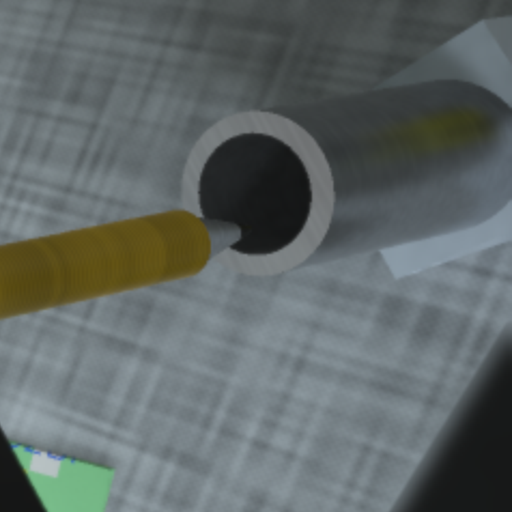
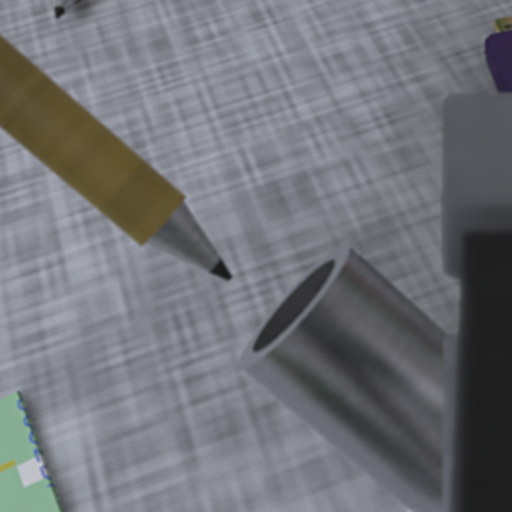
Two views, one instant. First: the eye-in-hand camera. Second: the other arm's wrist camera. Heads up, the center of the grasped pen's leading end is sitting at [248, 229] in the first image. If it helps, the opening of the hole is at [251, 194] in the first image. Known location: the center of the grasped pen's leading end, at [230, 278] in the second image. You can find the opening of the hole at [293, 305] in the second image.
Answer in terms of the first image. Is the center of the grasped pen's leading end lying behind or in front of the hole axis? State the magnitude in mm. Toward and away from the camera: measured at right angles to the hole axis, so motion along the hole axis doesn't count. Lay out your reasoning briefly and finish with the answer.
The first image: leading end at [248, 229], hole at [251, 194]
The second image: leading end at [230, 278], hole at [293, 305]
Let g be the gap along the axis, d the offset away from the first image's camera, and s the offset downward in the first image
s ≈ 3.8 mm
In the first image it looks 0.9 mm out along the axis: 0.65 g + 0.76 d - 0.02 s = 0.9
In the second image it looks 7.2 mm out along the axis: 0.98 g + 0.17 d - 0.04 s = 7.2
Solving: g = 8.5 mm, d = -6.0 mm
=> in front, 6.0 mm
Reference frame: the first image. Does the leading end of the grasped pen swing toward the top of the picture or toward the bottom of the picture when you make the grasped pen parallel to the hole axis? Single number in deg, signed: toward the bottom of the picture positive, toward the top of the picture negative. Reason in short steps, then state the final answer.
Leading end at [248, 229]
30 mm back along its center line: [22, 277]
If it were straight, that would be at [22, 277]
The difference has a component of 0.0 px toward the bottom of the picture
At about 9.94 px/mm, that's 0.0 / 9.94 = 0.0 mm
Its back end leans asin(0.0 / 30) = 0° that way
=> 0
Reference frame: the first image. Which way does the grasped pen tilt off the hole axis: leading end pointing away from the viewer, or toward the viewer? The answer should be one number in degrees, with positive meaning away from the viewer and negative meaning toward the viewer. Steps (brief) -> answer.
If it were straight, the grasped pen would be seen about 41° from end-on
It's seen about 41° from end-on
Its back end leans 41 - 41 = 0°
=> 0
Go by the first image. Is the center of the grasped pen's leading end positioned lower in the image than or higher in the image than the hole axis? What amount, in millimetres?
lower, 3.8 mm
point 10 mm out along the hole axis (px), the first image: [185, 208]
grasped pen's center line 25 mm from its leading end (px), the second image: [50, 123]
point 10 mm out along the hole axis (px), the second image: [229, 249]
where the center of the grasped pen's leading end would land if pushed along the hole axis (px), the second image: [287, 327]
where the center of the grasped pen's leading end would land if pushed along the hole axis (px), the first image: [306, 216]
